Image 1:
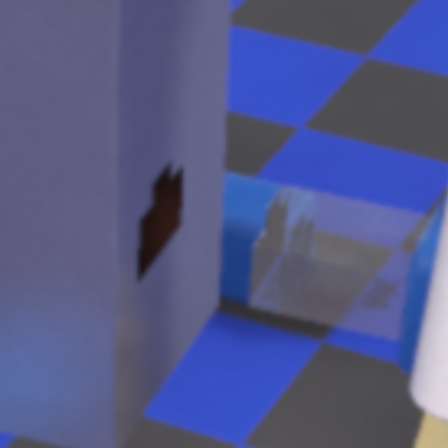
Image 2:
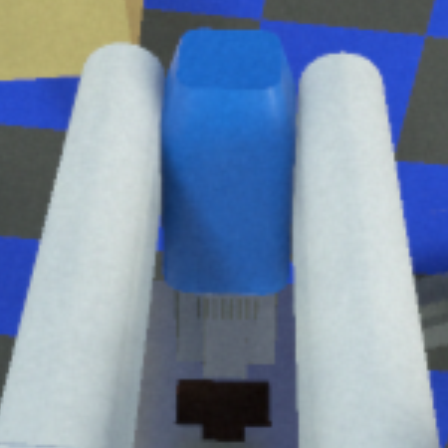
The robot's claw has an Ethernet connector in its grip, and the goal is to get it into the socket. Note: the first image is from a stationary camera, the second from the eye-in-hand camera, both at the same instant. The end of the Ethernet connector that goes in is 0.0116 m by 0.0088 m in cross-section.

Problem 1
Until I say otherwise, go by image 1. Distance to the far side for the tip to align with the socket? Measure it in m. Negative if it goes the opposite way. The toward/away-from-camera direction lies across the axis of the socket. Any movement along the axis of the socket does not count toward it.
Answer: -0.0001
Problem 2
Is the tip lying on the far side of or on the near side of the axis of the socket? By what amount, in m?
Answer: far side, 0.0001 m
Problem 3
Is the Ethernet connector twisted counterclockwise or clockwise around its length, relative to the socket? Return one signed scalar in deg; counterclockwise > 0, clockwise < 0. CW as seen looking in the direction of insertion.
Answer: -2
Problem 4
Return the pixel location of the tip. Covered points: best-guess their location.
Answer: (269, 247)
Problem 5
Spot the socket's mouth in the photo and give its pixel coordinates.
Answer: (160, 223)
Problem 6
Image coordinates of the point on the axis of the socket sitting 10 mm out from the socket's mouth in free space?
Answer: (257, 244)
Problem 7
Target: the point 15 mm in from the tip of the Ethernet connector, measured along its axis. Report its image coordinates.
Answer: (421, 280)
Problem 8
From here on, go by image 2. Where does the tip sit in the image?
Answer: (226, 342)
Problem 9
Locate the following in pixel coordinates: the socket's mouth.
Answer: (223, 402)
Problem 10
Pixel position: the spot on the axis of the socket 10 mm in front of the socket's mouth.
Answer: (226, 349)
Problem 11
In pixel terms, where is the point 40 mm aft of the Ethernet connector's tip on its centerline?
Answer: (229, 72)
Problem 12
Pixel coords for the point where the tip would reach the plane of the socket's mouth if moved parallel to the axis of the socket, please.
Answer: (223, 401)
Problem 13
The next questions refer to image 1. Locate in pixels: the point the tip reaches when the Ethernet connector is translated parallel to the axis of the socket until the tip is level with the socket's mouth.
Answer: (160, 224)
